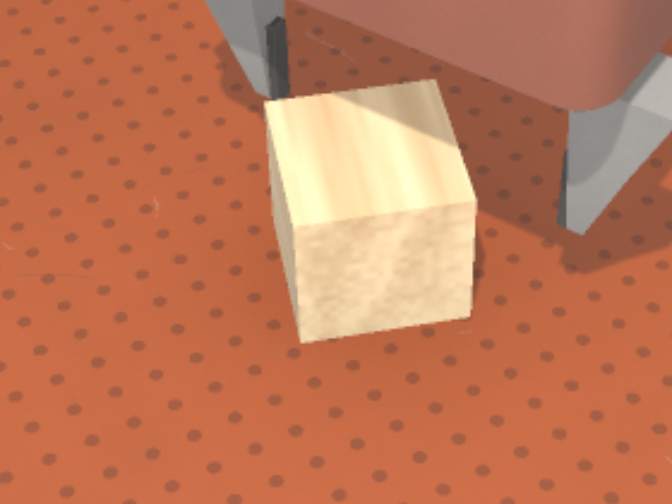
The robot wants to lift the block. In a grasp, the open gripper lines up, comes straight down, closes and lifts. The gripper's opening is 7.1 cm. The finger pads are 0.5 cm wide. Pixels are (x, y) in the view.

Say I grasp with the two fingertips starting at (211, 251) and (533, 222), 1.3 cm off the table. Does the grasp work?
Yes
